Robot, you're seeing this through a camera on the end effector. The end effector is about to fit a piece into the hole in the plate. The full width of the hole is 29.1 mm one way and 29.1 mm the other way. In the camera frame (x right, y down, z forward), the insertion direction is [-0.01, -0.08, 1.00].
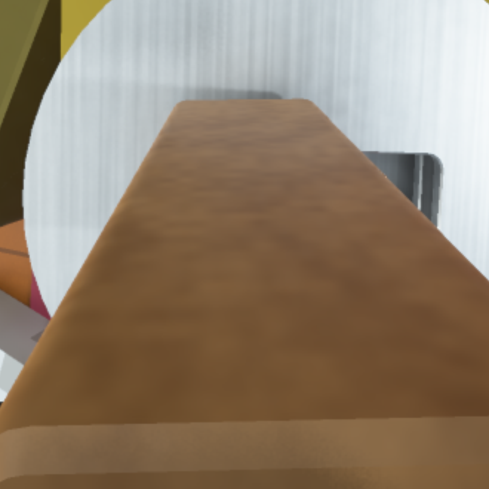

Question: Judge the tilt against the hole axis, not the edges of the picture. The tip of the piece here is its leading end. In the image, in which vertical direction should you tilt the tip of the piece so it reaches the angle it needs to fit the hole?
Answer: Down
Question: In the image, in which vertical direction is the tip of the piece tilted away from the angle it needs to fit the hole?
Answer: Up
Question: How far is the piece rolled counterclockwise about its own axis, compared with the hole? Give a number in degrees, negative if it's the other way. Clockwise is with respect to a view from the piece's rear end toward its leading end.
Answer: 2
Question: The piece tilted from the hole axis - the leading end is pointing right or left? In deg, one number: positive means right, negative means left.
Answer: -1
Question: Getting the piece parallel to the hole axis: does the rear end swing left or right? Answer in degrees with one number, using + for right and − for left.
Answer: -1
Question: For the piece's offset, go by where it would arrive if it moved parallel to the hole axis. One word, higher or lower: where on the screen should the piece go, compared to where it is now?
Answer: lower
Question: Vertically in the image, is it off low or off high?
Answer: High
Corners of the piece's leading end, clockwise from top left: (177, 105), (311, 103), (310, 232), (180, 234)
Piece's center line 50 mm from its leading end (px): (257, 269)
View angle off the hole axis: 20°
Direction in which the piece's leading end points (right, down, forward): [-0.02, -0.12, 0.99]
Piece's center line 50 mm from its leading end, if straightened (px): (251, 252)
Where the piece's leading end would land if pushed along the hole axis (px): (244, 163)
